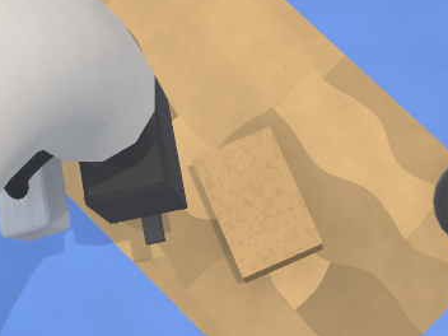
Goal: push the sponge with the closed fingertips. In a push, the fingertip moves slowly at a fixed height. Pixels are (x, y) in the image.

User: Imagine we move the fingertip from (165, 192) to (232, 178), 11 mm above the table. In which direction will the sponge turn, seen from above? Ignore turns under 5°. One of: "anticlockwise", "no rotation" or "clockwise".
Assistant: clockwise
